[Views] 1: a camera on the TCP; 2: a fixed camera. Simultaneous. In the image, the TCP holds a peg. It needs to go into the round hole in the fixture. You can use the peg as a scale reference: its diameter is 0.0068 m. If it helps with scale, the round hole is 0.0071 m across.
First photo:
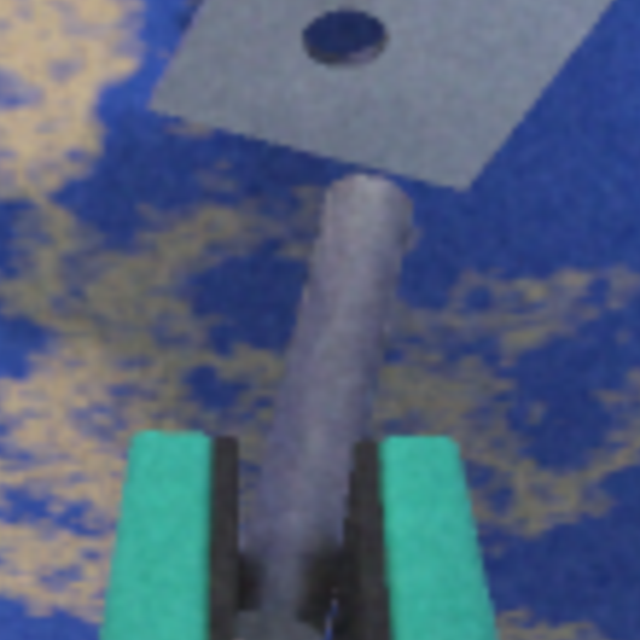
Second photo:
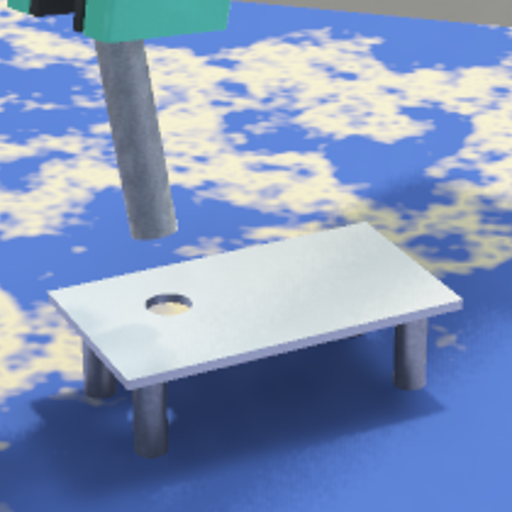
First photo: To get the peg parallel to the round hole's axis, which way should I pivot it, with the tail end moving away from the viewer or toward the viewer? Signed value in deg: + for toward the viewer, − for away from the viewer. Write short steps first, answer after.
If it were straight, the peg would be seen about 53° from end-on
It's seen about 53° from end-on
Its tail end leans 53 - 53 = 0°
Answer: 0
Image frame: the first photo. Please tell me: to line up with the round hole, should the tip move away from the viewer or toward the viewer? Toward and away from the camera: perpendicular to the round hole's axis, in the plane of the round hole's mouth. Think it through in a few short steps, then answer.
The first photo: tip at (368, 203), round hole at (345, 39)
The second photo: tip at (154, 232), round hole at (168, 304)
Let g be the gap along the axis, d the offset away from the first photo's camera, and s the offset to the right in the first photo
s ≈ 1.3 mm
In the first photo it looks 12.9 mm out along the axis: 0.73 g + 0.68 d = 12.9
In the second photo it looks 10.4 mm out along the axis: 0.89 g - 0.35 d - 0.3 s = 10.4
Solving: g = 13.8 mm, d = 4.2 mm
Answer: toward
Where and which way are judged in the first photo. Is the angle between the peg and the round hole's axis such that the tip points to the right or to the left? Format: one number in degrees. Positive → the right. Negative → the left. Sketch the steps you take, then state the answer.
Tip at (368, 203)
30 mm back along its center line: (294, 540)
If it were straight, that would be at (384, 547)
The difference has a component of 89.8 px to the left
At about 14.91 px/mm, that's 89.8 / 14.91 = 6.0 mm
Its tail end leans asin(6.0 / 30) = 12° that way, so its tip points to the right
Answer: 12
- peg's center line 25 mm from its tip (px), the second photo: (122, 61)
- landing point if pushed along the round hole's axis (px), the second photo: (157, 317)
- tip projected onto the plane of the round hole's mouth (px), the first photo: (362, 72)
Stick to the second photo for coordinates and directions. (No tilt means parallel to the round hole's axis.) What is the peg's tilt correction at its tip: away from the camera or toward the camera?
The tip needs 8° away from the camera.
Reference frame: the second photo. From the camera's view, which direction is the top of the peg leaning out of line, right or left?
Left
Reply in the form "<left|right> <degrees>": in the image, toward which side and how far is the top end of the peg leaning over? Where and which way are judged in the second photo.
left 8
